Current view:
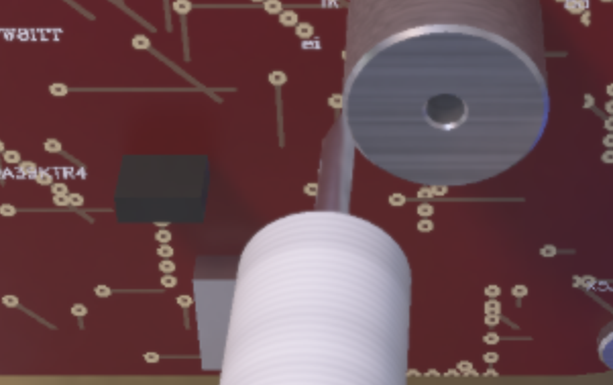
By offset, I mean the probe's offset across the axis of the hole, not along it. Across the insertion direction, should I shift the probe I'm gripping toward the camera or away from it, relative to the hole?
I should shift it away from the camera.
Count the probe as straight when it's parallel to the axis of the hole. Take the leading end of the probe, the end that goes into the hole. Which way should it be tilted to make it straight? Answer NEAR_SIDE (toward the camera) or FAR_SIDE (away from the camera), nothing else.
NEAR_SIDE
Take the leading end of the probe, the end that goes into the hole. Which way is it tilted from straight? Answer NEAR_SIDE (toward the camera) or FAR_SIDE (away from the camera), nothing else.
FAR_SIDE
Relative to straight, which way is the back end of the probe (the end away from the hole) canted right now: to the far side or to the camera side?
Camera side
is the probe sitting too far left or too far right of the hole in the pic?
too far left
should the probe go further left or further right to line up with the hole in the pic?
further right
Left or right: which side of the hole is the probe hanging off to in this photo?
left
